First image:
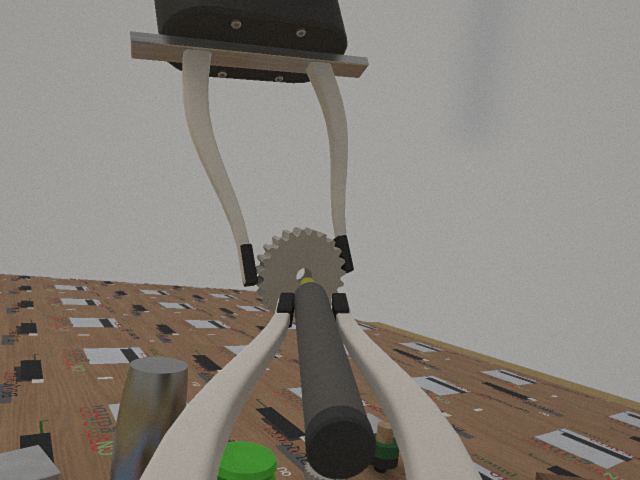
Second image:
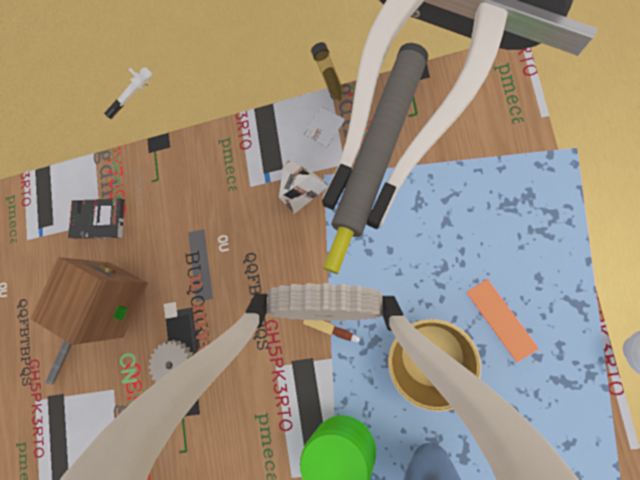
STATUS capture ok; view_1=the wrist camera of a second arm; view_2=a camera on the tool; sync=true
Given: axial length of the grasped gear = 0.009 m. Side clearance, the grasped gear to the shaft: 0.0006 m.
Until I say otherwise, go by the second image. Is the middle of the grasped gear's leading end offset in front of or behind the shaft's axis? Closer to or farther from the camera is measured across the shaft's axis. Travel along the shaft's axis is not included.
in front

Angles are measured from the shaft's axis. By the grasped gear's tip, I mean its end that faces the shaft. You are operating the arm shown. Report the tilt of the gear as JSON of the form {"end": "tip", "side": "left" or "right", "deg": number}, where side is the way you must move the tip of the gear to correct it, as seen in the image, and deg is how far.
{"end": "tip", "side": "right", "deg": 20}

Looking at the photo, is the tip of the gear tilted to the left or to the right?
To the left.

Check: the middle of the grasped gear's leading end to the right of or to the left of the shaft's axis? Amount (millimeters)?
1 mm right

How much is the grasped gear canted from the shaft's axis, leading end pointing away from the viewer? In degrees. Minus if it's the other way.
1
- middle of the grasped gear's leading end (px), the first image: [304, 276]
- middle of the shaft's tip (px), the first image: [307, 284]
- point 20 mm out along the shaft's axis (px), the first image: [305, 272]
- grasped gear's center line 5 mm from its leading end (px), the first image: [300, 273]
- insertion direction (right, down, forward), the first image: [0.09, 0.19, -0.98]
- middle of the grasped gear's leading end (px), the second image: [324, 292]
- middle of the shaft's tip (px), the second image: [330, 270]
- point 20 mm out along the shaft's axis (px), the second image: [312, 318]
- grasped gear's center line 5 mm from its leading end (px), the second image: [324, 305]
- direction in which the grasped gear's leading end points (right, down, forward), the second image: [0.02, -0.96, 0.27]
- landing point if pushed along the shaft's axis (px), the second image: [332, 271]
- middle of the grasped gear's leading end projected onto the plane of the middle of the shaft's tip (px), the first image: [305, 281]

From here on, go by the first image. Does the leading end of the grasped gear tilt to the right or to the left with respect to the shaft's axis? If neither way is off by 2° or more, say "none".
right

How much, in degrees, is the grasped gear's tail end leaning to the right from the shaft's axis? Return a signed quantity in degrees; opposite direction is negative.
-20
